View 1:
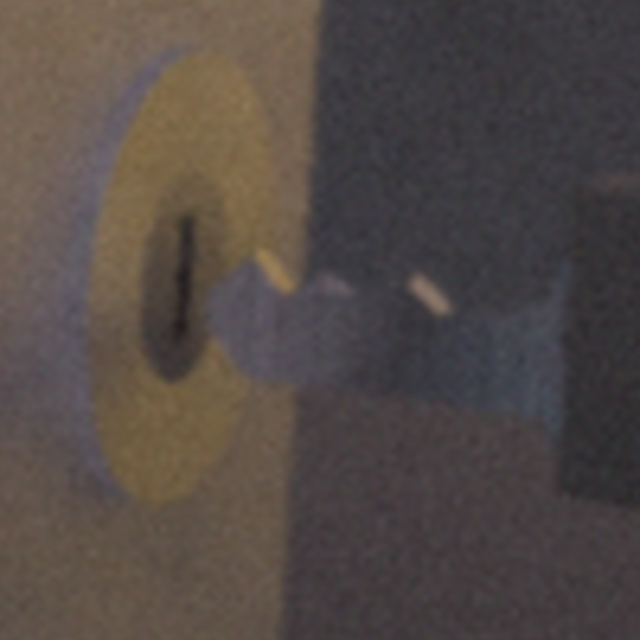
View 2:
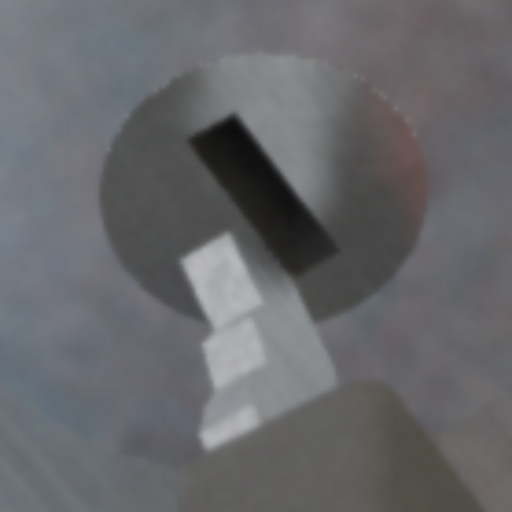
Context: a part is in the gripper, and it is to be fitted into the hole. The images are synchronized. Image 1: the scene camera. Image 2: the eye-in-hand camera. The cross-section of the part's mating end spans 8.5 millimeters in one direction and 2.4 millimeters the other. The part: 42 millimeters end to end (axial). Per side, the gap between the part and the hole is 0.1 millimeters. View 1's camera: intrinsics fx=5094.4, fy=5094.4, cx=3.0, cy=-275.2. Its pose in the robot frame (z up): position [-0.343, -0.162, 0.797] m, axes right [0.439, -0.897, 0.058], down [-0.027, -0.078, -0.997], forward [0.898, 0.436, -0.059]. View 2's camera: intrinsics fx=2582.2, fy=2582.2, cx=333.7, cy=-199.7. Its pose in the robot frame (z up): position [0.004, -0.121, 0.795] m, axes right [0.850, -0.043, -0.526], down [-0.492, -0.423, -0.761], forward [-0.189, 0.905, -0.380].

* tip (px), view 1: (214, 307)
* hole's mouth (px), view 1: (184, 277)
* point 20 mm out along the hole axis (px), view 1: (459, 314)
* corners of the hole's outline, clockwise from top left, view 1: (180, 214), (195, 210), (188, 338), (172, 343)
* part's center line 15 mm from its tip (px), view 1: (426, 334)
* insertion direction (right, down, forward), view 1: [-0.90, -0.08, 0.44]
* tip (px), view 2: (254, 275)
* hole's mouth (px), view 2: (264, 196)
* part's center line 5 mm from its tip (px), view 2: (261, 343)
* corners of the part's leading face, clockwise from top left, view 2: (215, 268), (261, 242), (293, 283), (247, 309)
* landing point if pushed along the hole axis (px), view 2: (253, 235)
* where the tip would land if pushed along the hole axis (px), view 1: (173, 301)
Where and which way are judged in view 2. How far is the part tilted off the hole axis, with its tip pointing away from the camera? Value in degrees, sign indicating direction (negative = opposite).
2
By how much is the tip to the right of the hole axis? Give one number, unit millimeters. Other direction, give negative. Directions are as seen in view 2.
-1
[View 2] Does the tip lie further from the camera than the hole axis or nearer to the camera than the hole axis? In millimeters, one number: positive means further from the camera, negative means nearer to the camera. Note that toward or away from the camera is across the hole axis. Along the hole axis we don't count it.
2
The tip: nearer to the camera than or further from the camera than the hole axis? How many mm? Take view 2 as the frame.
further, 2 mm
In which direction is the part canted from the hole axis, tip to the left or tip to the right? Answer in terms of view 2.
left
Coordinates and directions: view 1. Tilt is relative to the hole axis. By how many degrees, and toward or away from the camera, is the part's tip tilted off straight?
3 degrees, toward the camera.
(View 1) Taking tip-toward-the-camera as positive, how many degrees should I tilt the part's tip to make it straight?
-3 degrees
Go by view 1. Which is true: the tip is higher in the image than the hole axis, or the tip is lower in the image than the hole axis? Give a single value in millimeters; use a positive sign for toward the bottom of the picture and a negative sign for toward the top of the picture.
2
